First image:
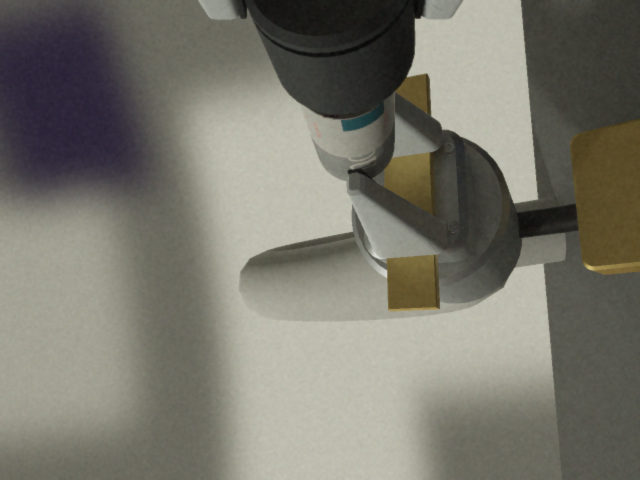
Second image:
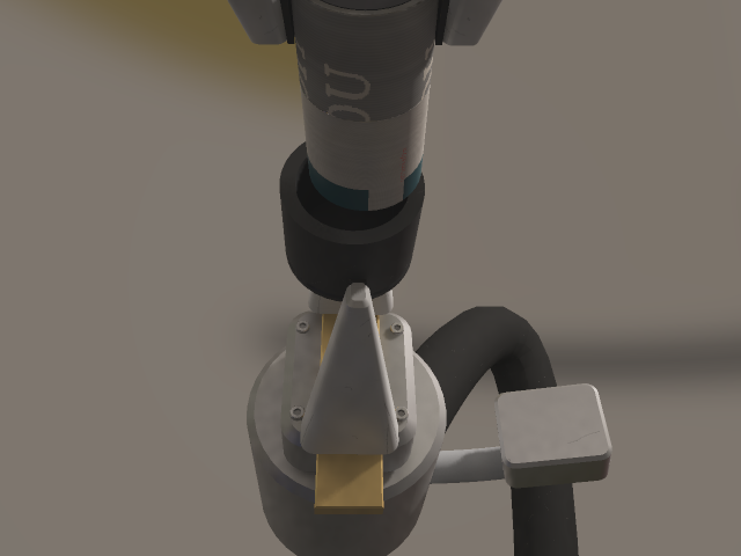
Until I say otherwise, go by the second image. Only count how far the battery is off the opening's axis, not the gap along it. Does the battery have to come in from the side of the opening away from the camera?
Yes
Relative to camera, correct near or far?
Near
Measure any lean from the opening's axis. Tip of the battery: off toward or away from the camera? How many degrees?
Toward, 2°
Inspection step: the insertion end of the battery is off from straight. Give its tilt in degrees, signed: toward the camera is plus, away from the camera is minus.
2°
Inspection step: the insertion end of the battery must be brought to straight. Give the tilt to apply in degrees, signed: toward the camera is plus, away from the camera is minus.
-2°
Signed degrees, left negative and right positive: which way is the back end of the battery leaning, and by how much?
-3°
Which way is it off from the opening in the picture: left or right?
Right
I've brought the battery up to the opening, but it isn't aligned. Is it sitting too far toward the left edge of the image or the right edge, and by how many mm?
The right edge, 3 mm
